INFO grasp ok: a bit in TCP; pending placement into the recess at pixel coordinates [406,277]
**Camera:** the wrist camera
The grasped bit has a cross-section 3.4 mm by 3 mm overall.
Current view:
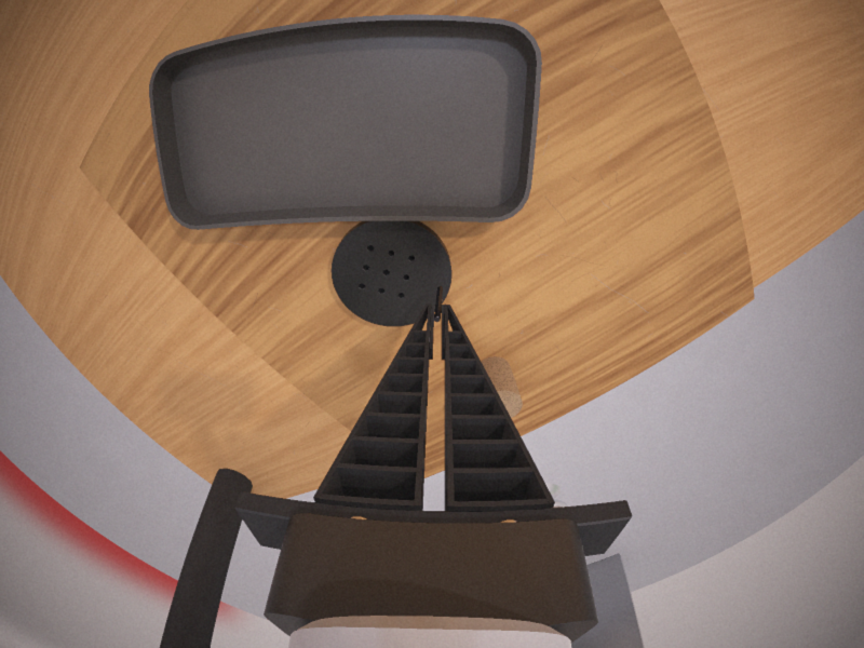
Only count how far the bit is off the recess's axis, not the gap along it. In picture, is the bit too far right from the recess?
Yes
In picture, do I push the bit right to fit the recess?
No
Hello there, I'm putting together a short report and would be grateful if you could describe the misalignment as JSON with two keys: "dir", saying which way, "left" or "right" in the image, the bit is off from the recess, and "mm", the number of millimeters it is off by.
{"dir": "right", "mm": 18.9}
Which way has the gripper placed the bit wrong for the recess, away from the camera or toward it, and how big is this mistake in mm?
Toward the camera, 1.8 mm.
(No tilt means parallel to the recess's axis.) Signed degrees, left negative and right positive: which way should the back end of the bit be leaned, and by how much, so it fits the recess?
+4°
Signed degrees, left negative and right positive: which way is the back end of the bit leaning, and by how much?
-4°
